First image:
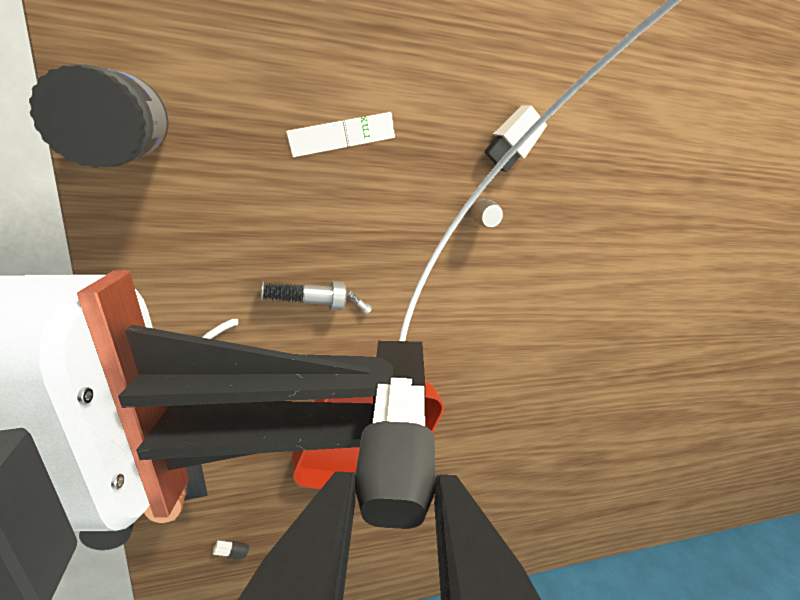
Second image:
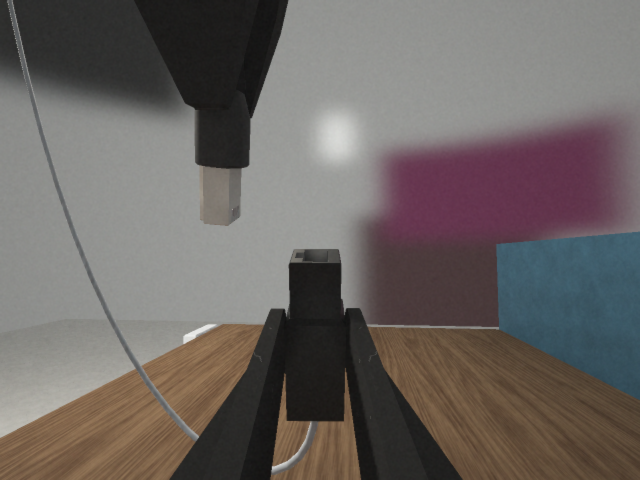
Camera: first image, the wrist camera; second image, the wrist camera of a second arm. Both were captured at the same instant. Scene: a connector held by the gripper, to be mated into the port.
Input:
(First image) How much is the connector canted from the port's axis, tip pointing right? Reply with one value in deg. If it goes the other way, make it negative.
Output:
2
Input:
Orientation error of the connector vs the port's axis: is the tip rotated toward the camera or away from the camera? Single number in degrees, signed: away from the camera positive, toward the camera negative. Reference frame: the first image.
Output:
-5
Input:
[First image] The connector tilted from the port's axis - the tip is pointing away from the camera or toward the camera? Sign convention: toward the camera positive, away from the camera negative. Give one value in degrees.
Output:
5
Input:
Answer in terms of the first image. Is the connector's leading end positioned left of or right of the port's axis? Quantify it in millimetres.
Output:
0.6 mm right
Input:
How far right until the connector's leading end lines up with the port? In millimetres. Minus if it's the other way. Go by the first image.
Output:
-0.6
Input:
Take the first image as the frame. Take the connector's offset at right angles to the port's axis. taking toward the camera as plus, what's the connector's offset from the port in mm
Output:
+26.0 mm
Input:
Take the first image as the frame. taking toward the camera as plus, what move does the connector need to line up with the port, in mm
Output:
-26.0 mm
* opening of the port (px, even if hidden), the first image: (397, 445)
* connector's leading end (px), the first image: (400, 394)
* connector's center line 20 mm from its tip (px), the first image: (396, 457)
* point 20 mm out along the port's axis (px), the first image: (396, 500)
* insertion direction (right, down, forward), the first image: [0.01, -0.41, 0.91]
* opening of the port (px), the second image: (315, 255)
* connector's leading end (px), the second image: (222, 220)
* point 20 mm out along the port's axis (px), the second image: (315, 184)
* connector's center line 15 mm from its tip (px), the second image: (223, 165)
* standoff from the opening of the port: 9.8 mm
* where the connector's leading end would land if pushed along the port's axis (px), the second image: (225, 254)
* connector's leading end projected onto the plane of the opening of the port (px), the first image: (401, 372)
